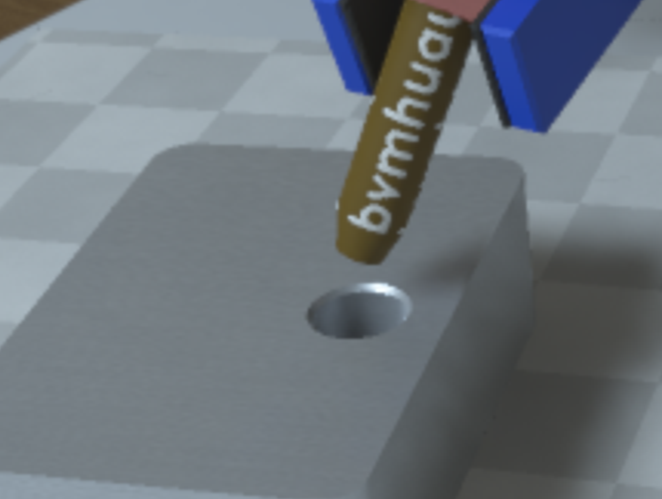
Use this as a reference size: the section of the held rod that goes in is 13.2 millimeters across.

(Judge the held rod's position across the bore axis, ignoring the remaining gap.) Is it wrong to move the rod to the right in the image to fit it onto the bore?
Yes

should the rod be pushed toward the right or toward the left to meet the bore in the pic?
toward the left

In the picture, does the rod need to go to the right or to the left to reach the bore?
It needs to go to the left.

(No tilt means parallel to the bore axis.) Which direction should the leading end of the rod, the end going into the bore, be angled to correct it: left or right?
right

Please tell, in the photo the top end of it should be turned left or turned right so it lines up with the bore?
left

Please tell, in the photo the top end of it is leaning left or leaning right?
right

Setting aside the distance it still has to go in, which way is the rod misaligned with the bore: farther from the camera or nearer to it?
Farther

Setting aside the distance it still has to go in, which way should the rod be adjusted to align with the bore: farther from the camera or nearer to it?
Nearer

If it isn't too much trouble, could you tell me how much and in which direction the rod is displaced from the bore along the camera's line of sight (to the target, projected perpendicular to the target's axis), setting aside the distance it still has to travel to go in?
2 mm away from the camera

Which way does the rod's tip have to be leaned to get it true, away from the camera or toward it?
Away

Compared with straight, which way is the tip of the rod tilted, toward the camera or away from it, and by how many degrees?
Toward the camera, 7°

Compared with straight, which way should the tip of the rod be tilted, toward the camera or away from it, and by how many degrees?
Away from the camera, 7°
